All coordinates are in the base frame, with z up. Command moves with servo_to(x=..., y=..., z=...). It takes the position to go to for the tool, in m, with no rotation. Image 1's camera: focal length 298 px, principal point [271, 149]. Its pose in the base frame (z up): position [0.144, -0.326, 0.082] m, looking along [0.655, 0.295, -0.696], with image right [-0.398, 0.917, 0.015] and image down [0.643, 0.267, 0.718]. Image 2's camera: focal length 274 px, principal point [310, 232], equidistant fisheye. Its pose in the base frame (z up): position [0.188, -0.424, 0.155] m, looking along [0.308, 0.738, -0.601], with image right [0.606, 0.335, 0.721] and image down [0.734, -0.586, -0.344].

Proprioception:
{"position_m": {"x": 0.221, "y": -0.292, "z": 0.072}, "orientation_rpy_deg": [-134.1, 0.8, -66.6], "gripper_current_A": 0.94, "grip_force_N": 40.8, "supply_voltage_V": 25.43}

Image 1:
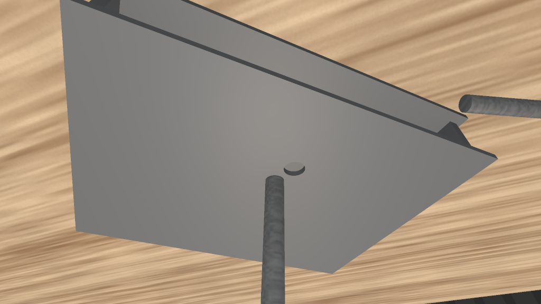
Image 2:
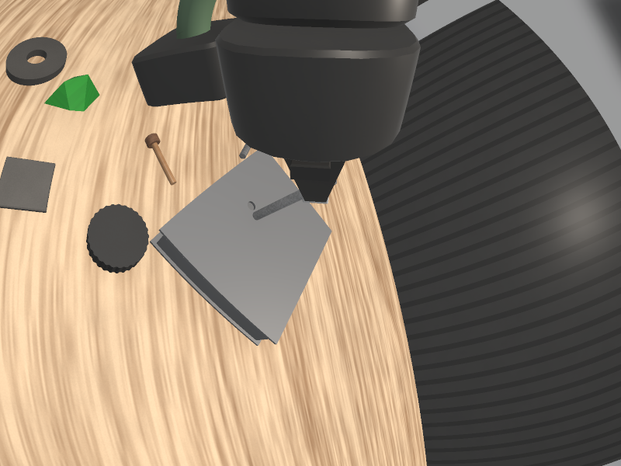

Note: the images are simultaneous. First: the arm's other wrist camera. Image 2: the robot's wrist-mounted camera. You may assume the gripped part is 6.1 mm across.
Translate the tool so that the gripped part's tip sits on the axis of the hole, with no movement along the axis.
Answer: servo_to(x=0.214, y=-0.288, z=0.072)
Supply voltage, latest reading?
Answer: 25.43 V
